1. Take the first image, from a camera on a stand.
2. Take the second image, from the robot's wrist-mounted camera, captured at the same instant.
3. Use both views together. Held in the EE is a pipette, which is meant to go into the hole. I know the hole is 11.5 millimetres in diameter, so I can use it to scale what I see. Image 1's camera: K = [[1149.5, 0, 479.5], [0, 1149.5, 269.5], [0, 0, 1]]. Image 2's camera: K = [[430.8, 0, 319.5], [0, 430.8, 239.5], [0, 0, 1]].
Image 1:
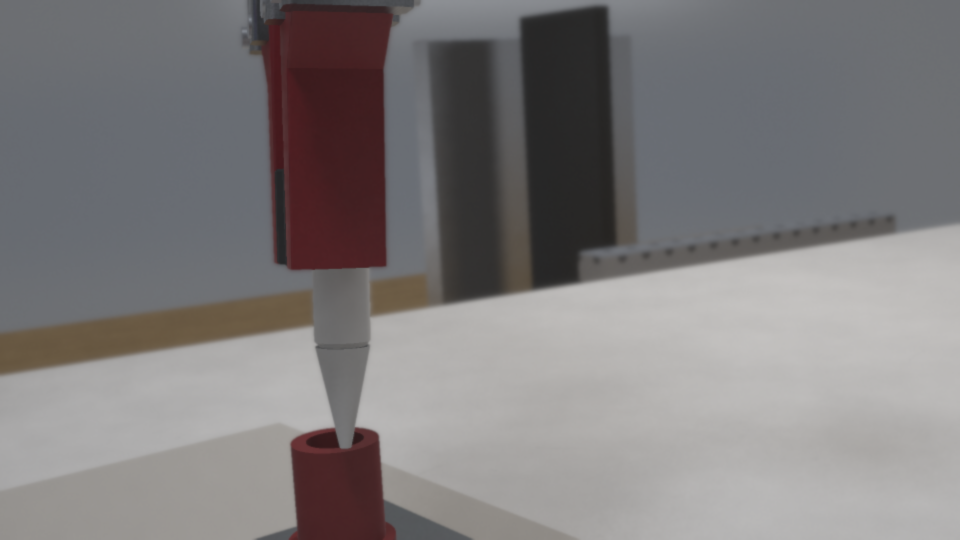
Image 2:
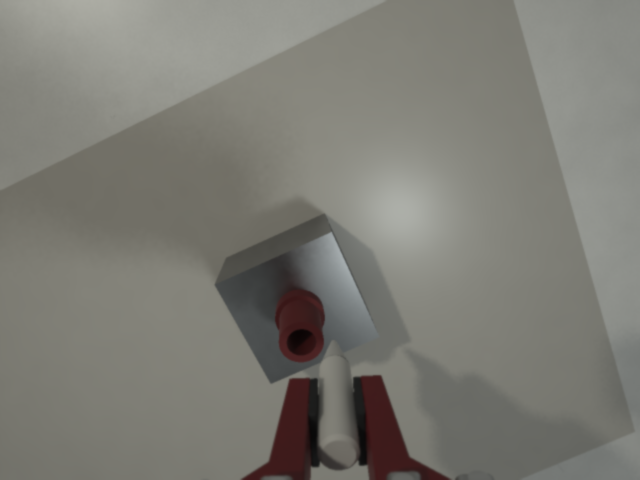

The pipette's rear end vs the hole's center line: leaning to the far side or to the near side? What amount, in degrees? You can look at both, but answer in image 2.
4 degrees to the near side
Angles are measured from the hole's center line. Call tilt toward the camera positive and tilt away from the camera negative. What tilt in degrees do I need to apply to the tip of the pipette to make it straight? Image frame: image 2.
+4°
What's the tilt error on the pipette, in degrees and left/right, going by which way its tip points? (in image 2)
4° right
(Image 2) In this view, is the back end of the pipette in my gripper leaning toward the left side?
Yes
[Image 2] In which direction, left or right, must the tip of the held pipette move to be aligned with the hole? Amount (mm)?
12.3 mm left
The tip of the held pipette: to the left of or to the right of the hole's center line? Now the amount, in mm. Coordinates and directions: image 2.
12.3 mm right
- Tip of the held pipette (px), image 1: (345, 447)
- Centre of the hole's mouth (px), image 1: (334, 439)
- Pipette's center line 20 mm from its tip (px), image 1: (342, 341)
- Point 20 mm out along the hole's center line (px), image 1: (327, 340)
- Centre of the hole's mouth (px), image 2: (301, 342)
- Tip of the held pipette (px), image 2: (333, 342)
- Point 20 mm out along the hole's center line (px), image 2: (303, 372)
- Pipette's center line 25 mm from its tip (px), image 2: (335, 377)
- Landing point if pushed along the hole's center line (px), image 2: (333, 339)
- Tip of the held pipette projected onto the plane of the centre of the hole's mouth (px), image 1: (346, 457)
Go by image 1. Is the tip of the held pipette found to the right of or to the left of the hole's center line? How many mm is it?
1.9 mm right
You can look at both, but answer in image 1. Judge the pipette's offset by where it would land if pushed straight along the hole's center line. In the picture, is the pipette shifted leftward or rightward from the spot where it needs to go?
It's shifted rightward.
